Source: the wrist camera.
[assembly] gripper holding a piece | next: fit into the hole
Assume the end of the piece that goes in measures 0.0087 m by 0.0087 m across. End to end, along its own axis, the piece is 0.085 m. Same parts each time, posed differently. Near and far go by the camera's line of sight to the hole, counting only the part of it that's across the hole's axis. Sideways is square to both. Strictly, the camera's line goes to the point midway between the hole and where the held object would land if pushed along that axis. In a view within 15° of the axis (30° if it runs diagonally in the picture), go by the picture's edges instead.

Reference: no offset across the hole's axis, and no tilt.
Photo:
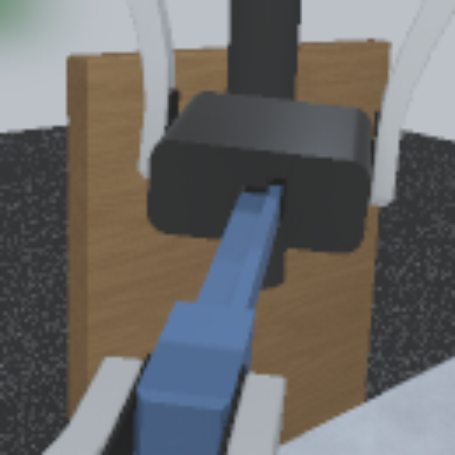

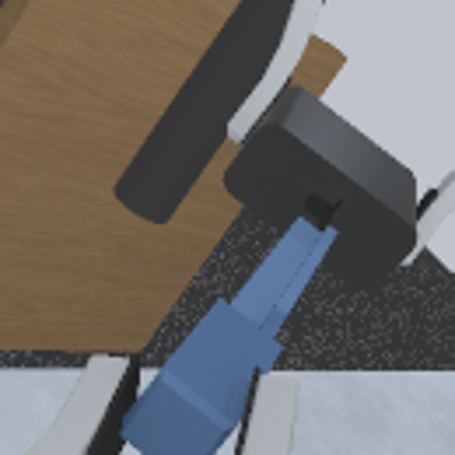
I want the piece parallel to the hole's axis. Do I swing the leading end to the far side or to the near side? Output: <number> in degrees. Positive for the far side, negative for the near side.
-2
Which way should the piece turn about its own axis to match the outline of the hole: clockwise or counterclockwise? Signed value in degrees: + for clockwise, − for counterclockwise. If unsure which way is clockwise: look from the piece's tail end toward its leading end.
2
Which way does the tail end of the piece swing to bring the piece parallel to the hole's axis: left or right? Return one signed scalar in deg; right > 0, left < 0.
7
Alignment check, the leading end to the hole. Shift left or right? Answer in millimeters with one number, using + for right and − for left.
1.4
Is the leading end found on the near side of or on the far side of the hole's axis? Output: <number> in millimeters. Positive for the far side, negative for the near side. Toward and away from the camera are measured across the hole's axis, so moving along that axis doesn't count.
-4.0
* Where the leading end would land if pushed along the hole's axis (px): (321, 195)

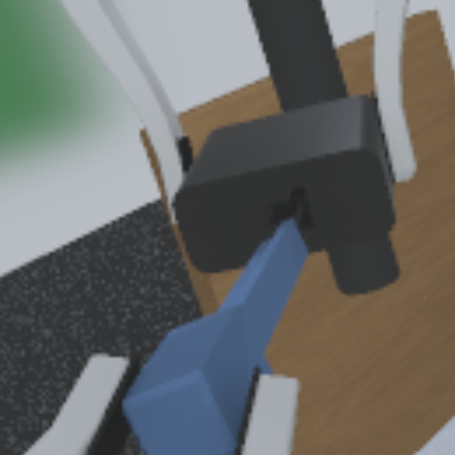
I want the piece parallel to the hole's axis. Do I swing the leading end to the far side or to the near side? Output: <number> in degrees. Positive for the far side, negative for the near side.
-7
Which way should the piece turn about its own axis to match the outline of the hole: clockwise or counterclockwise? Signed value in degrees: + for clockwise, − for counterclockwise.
10
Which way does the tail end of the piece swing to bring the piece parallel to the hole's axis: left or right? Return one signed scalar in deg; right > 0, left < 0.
5
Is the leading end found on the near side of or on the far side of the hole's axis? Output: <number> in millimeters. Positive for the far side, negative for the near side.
4.4
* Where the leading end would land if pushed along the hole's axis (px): (285, 229)

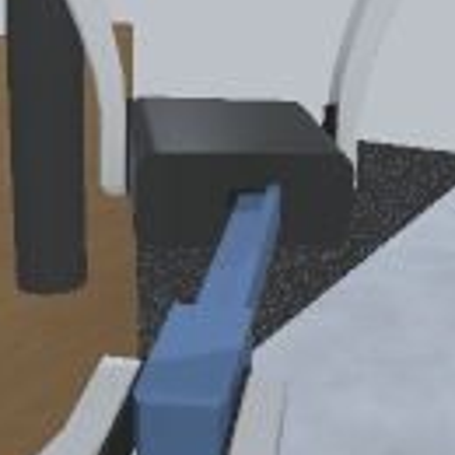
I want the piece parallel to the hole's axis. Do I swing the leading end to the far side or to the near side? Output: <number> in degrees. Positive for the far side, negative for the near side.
-9
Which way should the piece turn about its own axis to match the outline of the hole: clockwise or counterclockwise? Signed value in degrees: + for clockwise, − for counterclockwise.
4
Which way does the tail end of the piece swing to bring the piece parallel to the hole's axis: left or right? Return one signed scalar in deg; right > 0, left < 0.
16
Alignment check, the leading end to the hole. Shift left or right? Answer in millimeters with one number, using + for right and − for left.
-1.6
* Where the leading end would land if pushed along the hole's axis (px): (257, 197)

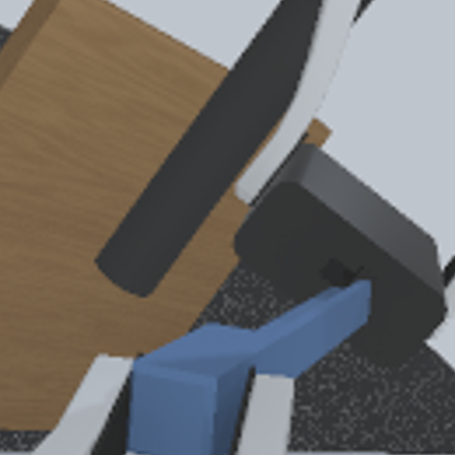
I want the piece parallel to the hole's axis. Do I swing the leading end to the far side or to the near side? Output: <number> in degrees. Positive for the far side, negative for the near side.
-8
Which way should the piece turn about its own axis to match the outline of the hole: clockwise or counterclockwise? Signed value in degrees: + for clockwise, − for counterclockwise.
35
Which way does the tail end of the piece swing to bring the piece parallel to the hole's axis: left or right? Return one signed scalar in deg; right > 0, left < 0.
15
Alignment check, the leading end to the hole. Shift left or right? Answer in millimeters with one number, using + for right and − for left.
-2.0
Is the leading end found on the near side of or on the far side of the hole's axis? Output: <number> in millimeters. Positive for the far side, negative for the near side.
2.0
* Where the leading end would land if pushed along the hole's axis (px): (351, 289)

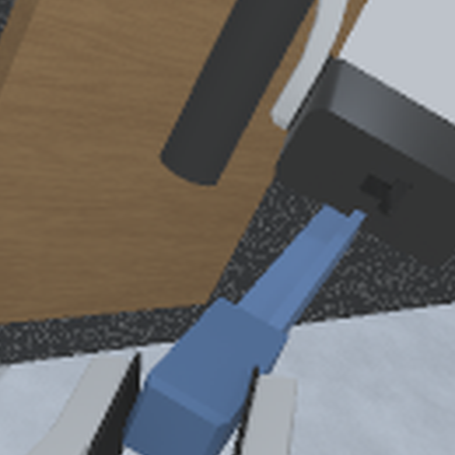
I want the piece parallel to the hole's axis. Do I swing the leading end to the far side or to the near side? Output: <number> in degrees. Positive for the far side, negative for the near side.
-5
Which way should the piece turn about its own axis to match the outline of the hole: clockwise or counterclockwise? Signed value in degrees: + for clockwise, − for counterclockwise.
6
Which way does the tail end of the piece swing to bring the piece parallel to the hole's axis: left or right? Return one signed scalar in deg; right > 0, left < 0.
11
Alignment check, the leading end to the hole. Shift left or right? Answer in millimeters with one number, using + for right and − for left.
8.7
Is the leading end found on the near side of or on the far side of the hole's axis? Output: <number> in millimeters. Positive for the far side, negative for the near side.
-1.8
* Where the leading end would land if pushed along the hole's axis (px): (346, 180)

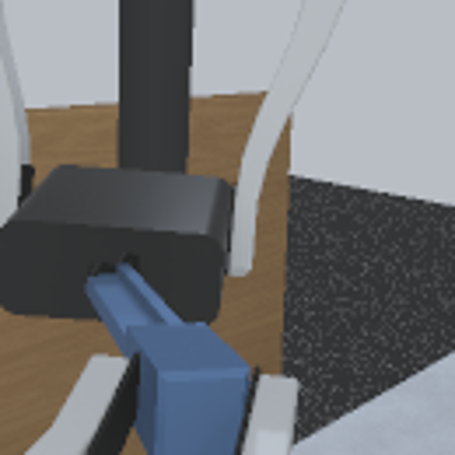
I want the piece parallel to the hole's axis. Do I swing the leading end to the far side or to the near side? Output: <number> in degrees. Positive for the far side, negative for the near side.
-17
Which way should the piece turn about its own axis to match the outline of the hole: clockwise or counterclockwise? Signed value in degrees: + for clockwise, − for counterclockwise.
0
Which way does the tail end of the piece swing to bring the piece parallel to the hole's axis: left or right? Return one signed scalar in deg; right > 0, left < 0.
-13
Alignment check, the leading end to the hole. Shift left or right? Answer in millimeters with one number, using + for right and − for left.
0.6
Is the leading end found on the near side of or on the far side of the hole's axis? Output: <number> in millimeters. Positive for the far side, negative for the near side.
1.4
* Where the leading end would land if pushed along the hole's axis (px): (109, 279)
